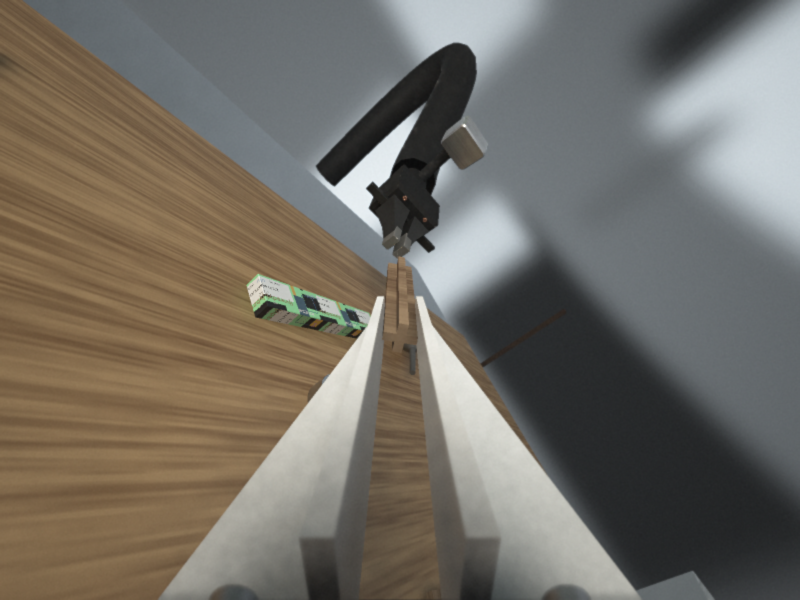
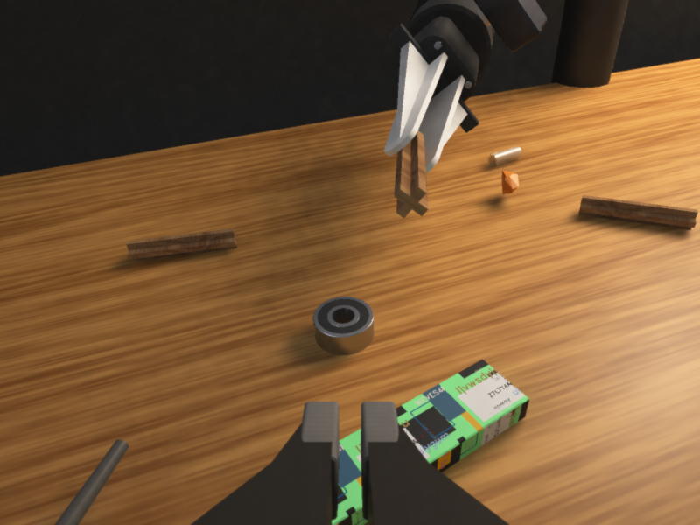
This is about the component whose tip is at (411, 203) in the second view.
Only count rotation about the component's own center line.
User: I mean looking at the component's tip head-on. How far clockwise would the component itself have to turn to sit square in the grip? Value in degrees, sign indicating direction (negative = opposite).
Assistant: 12
